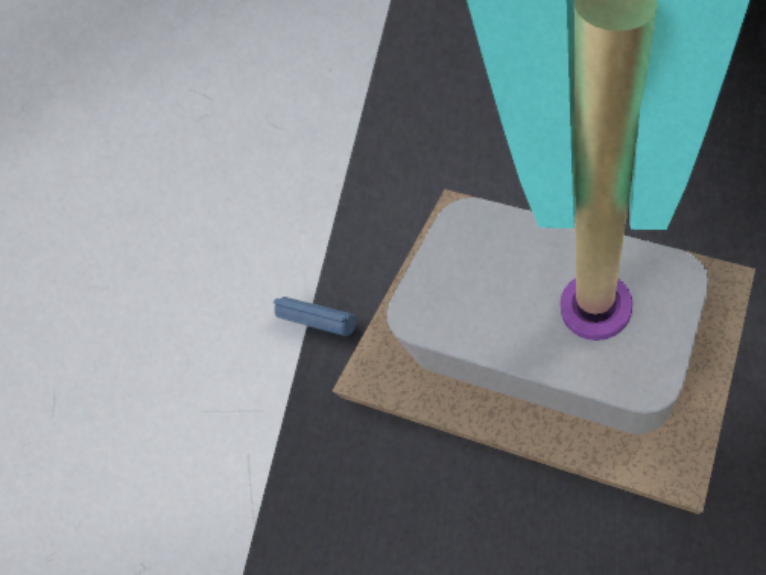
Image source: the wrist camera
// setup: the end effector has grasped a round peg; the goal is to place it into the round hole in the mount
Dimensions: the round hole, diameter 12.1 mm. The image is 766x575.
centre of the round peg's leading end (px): (595, 296)
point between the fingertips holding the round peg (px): (602, 214)
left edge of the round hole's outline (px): (576, 302)
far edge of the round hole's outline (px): (596, 284)
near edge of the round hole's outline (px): (596, 320)
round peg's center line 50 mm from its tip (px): (603, 184)
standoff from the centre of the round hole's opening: 3.0 mm
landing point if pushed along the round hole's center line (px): (595, 301)
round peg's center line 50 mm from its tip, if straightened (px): (595, 177)
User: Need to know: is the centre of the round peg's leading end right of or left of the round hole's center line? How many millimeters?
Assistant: left, 0.3 mm
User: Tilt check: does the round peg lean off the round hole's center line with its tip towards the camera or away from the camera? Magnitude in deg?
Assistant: away, 2 degrees
